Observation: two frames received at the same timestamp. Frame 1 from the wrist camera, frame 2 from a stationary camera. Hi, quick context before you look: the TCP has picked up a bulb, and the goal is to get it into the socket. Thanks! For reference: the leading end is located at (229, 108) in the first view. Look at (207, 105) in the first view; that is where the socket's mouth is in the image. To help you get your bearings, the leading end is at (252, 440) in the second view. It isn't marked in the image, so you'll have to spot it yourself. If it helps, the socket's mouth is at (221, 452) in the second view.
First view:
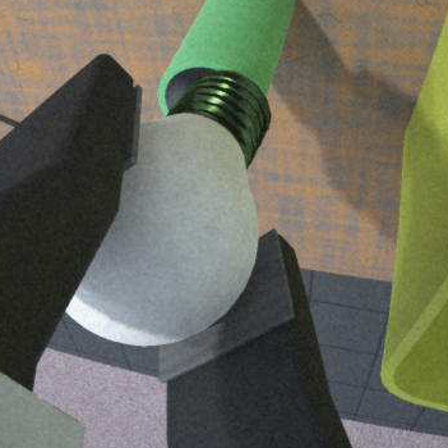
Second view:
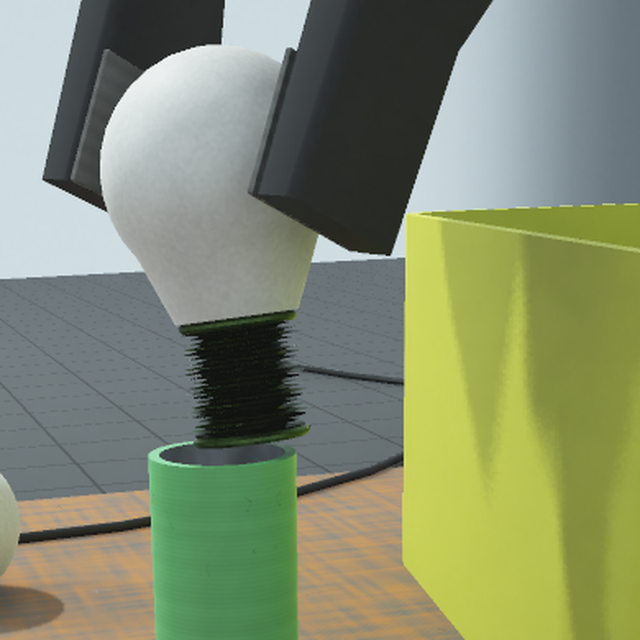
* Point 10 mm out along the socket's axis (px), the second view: (220, 380)
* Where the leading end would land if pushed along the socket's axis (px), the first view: (230, 104)
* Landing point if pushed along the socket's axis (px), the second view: (252, 449)

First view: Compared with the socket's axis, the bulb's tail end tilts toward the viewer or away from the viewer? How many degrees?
Toward, 5°

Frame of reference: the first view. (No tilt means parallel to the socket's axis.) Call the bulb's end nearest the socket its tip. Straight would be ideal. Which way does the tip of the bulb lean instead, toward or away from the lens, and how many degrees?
Away from the lens, 5°
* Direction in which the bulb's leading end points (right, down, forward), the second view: [0.13, 0.97, 0.18]

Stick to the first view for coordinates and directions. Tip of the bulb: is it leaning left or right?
Right.

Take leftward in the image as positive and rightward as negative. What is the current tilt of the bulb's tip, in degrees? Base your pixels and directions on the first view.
-7°
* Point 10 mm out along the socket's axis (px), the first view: (193, 138)

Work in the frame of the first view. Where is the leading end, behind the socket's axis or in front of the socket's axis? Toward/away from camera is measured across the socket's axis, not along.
In front
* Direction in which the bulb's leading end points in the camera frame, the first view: [0.45, -0.60, 0.66]

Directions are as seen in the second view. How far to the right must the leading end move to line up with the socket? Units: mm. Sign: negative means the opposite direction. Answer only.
-4.2

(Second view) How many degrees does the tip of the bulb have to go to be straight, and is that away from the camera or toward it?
6°, away from the camera
